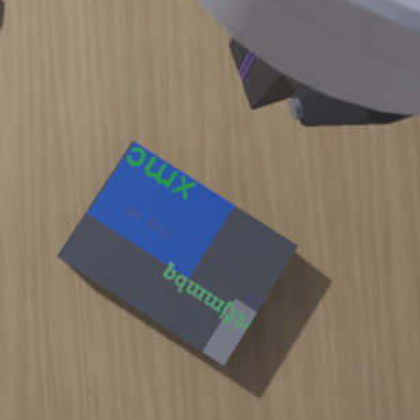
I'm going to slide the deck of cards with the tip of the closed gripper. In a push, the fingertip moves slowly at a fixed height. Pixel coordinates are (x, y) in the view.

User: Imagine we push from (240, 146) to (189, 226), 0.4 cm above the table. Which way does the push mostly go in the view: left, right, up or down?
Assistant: down

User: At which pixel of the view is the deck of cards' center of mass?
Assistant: (176, 252)

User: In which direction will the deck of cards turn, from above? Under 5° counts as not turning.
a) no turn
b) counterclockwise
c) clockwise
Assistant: a
